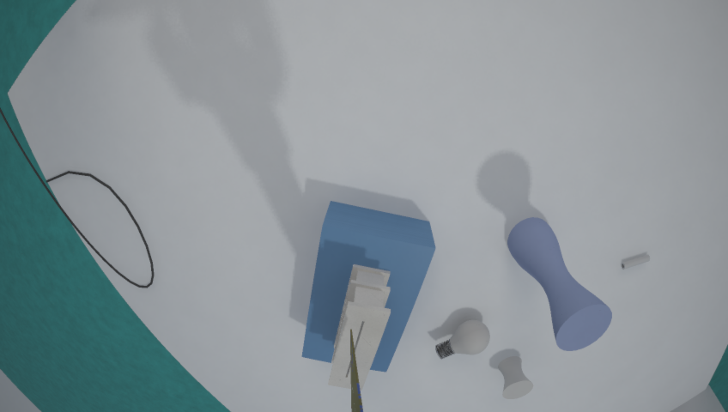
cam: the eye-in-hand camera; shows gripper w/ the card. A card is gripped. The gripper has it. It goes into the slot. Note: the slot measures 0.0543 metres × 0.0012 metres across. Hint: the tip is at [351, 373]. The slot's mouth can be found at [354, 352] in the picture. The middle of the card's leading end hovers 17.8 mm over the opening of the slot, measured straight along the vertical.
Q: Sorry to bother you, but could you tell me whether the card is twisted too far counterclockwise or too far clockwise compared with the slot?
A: Counterclockwise

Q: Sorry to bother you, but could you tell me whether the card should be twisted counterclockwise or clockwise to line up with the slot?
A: Clockwise

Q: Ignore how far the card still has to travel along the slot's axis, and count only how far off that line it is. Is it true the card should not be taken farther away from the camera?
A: No

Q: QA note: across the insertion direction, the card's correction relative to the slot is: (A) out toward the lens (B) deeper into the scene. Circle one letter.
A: B

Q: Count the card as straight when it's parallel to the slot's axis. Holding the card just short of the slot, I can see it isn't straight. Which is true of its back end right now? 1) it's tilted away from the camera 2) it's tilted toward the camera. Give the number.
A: 2

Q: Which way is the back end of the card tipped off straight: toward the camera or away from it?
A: The back end is tipped toward the camera.

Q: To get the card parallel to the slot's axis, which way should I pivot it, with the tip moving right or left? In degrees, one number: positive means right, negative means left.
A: +5

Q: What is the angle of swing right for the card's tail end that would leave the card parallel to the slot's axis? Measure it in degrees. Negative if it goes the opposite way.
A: -5

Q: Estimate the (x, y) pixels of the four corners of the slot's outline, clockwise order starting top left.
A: [361, 322], [364, 322], [347, 376], [345, 376]

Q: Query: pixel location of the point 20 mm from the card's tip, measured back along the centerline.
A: [353, 390]

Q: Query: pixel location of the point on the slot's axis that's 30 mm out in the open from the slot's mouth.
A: [350, 393]

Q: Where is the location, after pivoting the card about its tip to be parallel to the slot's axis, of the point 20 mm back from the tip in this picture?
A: [348, 403]

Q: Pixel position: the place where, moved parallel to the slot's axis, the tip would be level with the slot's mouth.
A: [353, 350]
